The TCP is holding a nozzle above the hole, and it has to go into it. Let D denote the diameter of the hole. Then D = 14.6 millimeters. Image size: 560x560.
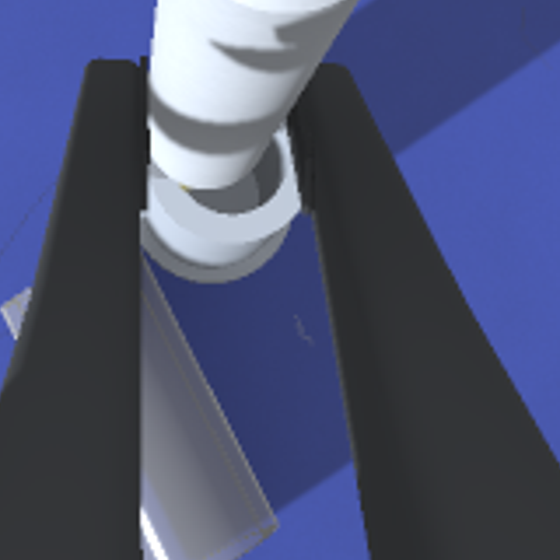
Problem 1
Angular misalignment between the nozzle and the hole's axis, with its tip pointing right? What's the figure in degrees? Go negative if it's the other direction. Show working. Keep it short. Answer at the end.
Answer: Tip at (186, 183)
50 mm back along its center line: (207, 121)
If it were straight, that would be at (207, 121)
The difference has a component of 0.2 px left
At about 10.7 px/mm, that's 0.2 / 10.7 = 0.0 mm
Its top leans asin(0.0 / 50) = 0° that way
Answer: 0
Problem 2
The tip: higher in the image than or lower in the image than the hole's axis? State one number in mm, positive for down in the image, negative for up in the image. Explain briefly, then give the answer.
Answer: Tip at (186, 183), hole at (230, 155)
Gap along the axis ≈ 5.4 mm
Pushed straight in, it lands at (184, 188)
Its miss has a component of 33.5 px down in the image
Scale that way ≈ 8.08 px/mm
Offset = 33.5 / 8.08 = 4.1 mm
Answer: 4.1
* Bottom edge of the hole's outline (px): (232, 214)
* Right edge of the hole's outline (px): (288, 155)
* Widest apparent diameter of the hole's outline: 117 px
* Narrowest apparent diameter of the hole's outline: 114 px
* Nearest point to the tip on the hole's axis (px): (233, 149)
